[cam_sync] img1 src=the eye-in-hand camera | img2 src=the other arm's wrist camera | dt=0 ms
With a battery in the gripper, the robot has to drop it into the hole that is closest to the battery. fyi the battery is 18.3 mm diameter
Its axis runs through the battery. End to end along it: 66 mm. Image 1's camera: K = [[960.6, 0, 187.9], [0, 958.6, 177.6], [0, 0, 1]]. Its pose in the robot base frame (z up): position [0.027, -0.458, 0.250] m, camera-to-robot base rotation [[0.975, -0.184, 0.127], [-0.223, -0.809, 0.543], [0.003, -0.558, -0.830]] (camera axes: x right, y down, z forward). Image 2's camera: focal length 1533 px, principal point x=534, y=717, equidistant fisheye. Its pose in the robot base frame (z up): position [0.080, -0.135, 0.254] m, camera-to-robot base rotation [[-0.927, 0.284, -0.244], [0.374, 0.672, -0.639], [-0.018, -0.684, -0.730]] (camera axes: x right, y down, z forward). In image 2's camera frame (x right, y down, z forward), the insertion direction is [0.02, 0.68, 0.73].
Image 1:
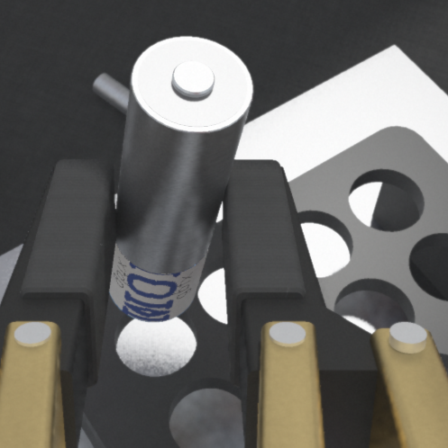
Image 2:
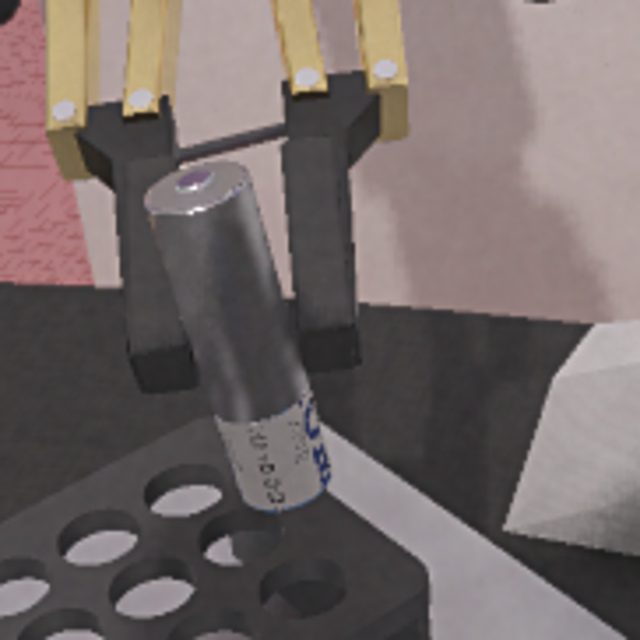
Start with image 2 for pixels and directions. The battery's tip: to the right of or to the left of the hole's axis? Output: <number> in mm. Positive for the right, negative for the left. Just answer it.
0.1
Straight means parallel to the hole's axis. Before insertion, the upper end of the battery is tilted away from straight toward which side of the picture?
Left
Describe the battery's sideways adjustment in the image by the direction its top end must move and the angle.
Right, 7°
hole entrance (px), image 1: x=155, y=337
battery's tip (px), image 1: x=152, y=282
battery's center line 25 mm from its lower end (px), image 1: x=164, y=219
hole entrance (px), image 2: x=303, y=587
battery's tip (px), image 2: x=286, y=481
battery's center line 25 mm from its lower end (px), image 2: x=253, y=376
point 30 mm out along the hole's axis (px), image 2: x=284, y=469
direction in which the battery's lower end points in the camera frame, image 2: [0.14, 0.67, 0.73]
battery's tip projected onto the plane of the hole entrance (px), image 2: x=303, y=586
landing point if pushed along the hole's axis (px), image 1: x=155, y=338
